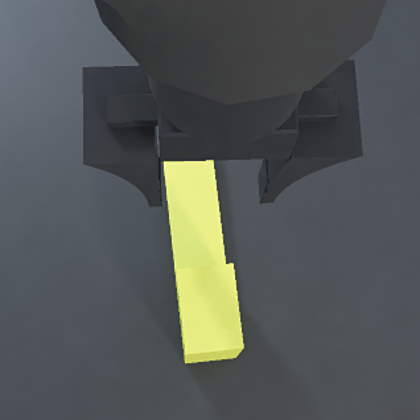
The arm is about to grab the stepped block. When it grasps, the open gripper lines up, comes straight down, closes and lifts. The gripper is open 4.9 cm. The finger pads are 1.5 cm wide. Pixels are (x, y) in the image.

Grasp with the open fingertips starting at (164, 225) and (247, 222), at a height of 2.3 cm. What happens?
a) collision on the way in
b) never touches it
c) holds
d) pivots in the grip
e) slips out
b
